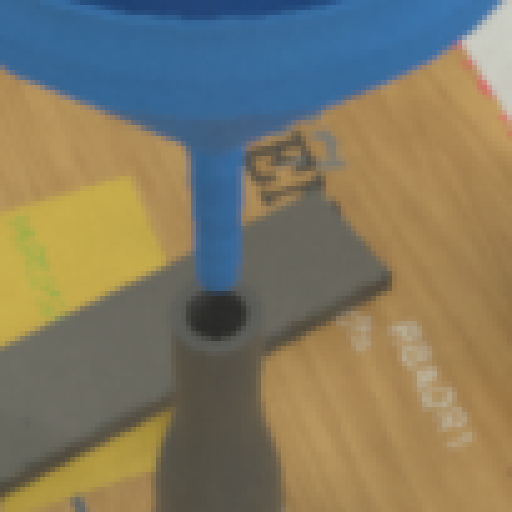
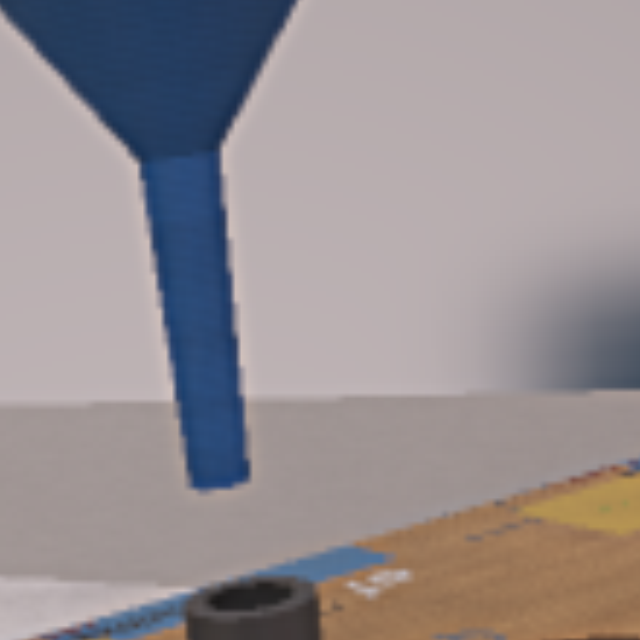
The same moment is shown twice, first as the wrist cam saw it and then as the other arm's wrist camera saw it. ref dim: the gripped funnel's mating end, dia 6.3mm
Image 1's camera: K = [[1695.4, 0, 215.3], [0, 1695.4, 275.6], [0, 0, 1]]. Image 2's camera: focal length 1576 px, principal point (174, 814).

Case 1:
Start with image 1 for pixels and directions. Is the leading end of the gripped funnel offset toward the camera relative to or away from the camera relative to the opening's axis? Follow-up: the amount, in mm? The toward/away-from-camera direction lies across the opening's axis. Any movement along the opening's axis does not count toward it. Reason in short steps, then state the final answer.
Image 1: tip at (217, 274), opening at (216, 314)
Image 2: tip at (219, 482), opening at (249, 596)
Let g be the gap along the axis, d the offset away from image 1's camera, and s the offset to the right in image 1
s ≈ 0.2 mm
In image 1 it looks 4.7 mm out along the axis: 0.57 g + 0.82 d = 4.7
In image 2 it looks 9.6 mm out along the axis: 0.96 g + 0.05 d - 0.28 s = 9.6
Solving: g = 10.1 mm, d = -1.3 mm
Answer: toward, 1.3 mm
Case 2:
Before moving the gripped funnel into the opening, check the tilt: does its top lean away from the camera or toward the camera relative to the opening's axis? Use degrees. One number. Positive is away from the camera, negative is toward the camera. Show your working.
Tip at (217, 274)
30 mm back along its center line: (215, 101)
If it were straight, that would be at (215, 101)
The difference has a component of 0.0 px away from the camera
At about 7.22 px/mm, that's 0.0 / 7.22 = 0.0 mm
Its top leans asin(0.0 / 30) = 0° that way
Answer: 0
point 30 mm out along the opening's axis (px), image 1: (213, 155)
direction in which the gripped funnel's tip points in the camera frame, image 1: [0.01, 0.59, 0.81]
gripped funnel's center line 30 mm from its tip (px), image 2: (170, 86)
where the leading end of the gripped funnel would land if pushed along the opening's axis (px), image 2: (234, 600)
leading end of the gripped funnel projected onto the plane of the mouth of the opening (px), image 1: (218, 323)
